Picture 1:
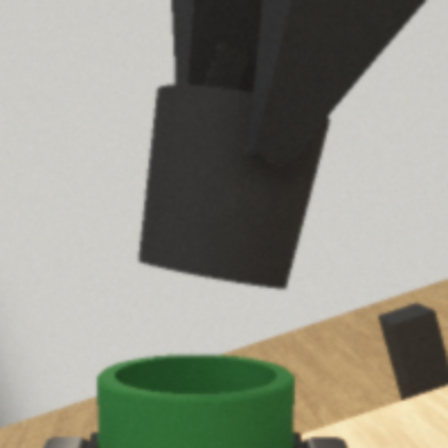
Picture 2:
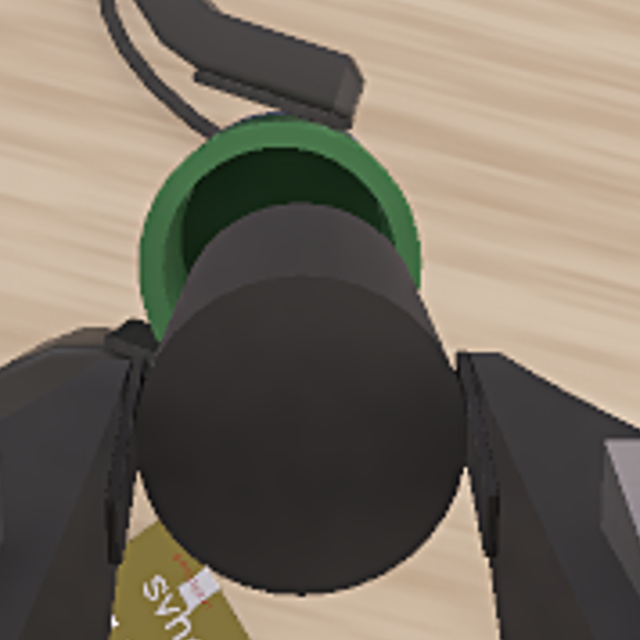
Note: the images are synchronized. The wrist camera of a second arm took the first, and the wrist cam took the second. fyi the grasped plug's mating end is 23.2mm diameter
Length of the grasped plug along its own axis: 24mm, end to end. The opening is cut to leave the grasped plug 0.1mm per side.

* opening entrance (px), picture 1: x=195, y=373
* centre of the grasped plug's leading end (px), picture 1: x=212, y=274
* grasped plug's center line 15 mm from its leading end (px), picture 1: x=231, y=169
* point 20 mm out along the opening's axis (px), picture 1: x=195, y=233
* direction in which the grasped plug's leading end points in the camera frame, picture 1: [-0.18, 0.97, 0.16]
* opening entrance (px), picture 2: x=279, y=264
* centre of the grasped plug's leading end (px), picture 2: x=299, y=320
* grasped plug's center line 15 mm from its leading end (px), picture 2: x=300, y=389
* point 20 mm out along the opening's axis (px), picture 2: x=278, y=295
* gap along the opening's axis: 14.0 mm
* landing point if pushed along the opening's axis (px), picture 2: x=299, y=296
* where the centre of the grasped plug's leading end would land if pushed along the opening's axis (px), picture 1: x=211, y=369
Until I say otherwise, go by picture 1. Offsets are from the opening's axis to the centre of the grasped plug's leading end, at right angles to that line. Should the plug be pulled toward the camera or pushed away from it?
pulled
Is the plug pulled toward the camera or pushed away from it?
pushed
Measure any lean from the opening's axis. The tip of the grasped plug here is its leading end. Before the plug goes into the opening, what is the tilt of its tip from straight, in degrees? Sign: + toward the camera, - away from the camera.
+3.6°
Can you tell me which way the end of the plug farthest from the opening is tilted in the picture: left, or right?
Right
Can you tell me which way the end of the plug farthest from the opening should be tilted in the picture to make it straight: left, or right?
Left
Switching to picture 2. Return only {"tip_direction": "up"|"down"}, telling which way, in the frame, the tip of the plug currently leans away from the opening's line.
{"tip_direction": "up"}
